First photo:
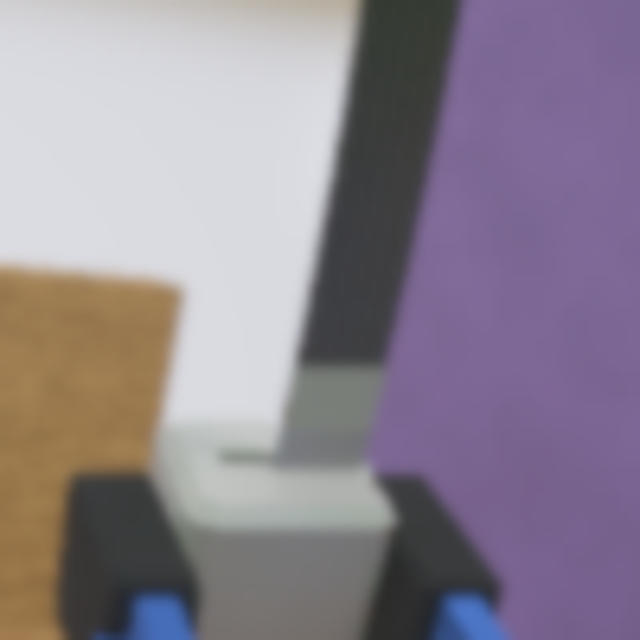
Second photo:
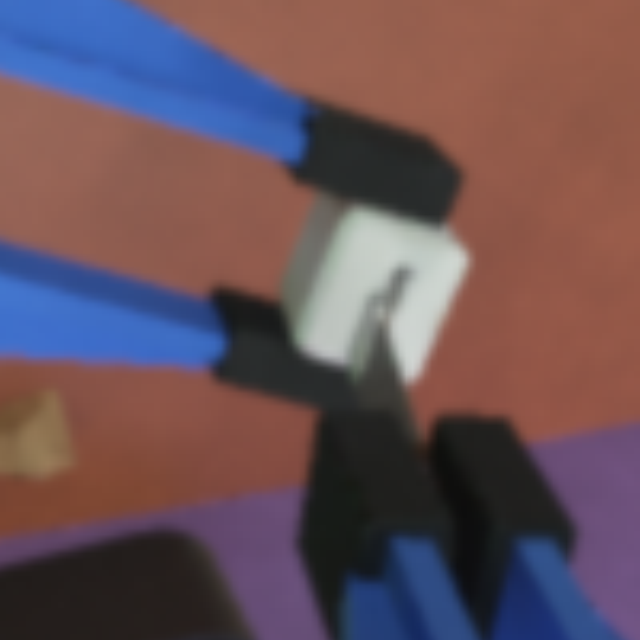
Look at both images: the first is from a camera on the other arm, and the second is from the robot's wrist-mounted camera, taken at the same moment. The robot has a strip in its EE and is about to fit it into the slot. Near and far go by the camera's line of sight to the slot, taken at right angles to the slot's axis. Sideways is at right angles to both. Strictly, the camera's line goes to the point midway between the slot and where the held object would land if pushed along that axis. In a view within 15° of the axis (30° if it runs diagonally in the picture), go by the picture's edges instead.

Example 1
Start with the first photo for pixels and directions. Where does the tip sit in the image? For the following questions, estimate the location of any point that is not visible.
x=316, y=468
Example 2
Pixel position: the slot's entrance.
x=274, y=456
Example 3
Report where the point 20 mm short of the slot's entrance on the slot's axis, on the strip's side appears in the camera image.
x=316, y=234
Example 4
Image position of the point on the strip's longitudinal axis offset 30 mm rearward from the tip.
x=386, y=136
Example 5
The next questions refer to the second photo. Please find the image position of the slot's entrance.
x=388, y=305
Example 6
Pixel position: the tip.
x=361, y=323
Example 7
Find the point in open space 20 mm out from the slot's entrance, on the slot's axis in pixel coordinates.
x=424, y=377
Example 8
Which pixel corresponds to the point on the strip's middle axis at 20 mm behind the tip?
x=380, y=388
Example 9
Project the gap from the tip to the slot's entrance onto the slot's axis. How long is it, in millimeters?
0.3 mm
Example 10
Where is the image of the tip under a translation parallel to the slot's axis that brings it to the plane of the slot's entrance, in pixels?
x=361, y=323
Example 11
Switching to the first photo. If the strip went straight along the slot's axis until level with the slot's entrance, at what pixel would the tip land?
x=315, y=470
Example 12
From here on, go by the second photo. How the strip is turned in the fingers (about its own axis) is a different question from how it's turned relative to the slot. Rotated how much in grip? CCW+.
-14°
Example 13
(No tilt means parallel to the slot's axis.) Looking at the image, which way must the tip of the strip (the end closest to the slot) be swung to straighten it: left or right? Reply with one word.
left
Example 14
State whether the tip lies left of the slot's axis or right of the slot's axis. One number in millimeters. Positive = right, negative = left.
-3.6
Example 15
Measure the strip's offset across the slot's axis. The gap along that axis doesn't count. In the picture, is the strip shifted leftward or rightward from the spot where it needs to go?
It's shifted leftward.
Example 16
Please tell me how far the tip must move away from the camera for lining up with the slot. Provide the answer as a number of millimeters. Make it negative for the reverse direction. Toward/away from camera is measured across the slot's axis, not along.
-0.5
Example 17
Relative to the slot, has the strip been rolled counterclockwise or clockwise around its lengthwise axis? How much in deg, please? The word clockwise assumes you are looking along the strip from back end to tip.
counterclockwise, 1 degree
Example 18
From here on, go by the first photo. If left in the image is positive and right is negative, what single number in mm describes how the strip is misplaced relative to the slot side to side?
-3.6 mm
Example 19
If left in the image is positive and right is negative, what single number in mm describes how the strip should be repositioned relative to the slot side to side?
+3.6 mm
